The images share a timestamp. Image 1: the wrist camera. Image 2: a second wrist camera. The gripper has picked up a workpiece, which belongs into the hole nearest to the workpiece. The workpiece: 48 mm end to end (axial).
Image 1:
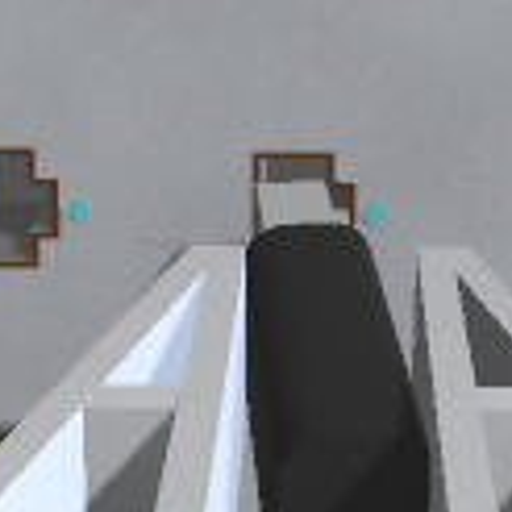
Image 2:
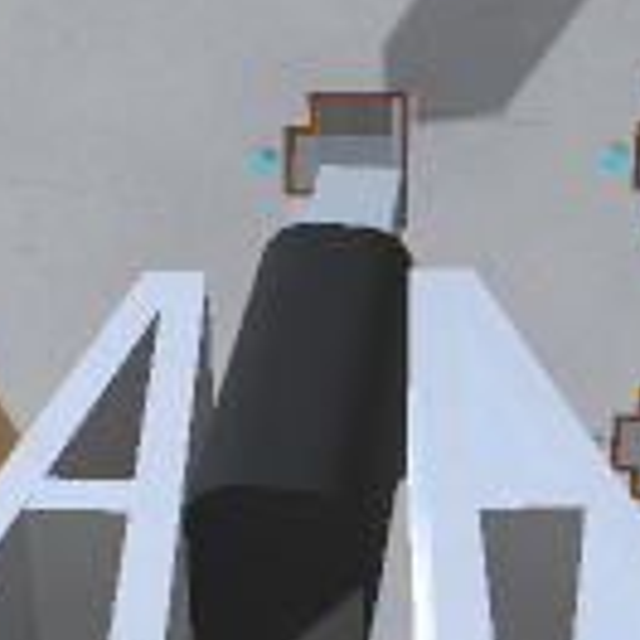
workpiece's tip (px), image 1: (289, 234)
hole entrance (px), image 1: (292, 212)
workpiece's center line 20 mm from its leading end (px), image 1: (312, 340)
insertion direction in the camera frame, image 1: [-0.05, -0.32, 0.95]
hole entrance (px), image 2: (359, 161)
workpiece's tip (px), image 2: (361, 228)
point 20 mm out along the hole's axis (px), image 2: (362, 290)
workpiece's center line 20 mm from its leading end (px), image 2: (330, 360)
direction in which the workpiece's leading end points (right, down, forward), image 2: [0.17, -0.38, 0.91]
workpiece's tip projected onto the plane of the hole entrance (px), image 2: (359, 175)
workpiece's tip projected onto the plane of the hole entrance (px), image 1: (292, 199)
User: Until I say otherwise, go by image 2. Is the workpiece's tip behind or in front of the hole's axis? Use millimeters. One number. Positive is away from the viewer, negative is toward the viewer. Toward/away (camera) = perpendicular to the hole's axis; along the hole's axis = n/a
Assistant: 1.4
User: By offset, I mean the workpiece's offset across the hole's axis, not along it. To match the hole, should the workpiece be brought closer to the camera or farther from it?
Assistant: Closer
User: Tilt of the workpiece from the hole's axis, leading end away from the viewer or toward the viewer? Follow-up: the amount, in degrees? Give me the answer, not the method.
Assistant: 2° away
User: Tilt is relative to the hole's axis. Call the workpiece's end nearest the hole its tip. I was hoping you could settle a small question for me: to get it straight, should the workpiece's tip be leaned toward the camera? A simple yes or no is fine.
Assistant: Yes
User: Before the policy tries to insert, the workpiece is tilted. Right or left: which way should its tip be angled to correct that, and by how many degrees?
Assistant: Left, 7 degrees
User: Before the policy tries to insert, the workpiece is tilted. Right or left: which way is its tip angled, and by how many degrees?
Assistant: Right, 7 degrees
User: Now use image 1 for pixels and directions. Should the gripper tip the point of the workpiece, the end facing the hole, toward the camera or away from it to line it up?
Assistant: Away from it
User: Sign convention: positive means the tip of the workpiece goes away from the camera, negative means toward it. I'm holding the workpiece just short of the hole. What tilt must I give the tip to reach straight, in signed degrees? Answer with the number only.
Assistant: 2
